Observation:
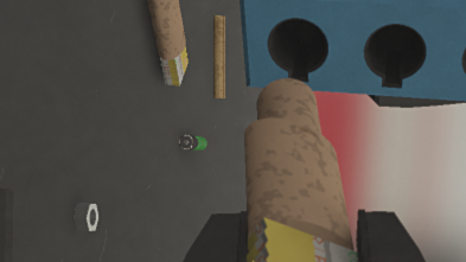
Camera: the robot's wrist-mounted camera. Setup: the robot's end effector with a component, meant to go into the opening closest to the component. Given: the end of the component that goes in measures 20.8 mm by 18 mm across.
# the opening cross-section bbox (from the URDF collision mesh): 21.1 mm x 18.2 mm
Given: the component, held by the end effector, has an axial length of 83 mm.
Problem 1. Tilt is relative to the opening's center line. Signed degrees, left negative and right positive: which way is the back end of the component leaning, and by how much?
+11.3°
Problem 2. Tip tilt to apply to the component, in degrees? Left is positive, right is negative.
-11.3°
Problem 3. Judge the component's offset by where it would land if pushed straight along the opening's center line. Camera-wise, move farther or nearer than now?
Nearer
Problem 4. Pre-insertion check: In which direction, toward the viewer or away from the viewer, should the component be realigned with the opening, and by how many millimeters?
Toward the viewer, 3.1 mm
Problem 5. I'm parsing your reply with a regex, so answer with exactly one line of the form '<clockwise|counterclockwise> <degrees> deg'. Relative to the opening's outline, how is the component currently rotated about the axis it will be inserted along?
clockwise 30.9 deg
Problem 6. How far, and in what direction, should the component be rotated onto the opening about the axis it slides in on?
30.9 degrees counterclockwise
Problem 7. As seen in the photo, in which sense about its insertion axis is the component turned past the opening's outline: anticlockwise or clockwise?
clockwise
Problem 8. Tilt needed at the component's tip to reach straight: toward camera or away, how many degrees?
Toward, 3.9°
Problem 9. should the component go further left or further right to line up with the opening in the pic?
further left
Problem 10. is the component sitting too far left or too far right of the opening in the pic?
too far right
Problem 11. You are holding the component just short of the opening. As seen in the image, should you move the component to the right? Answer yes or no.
No
